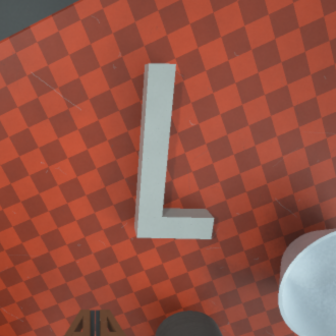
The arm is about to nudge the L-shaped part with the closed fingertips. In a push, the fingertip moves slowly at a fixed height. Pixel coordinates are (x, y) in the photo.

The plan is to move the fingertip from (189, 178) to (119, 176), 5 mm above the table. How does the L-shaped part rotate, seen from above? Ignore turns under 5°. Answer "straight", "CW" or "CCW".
CW
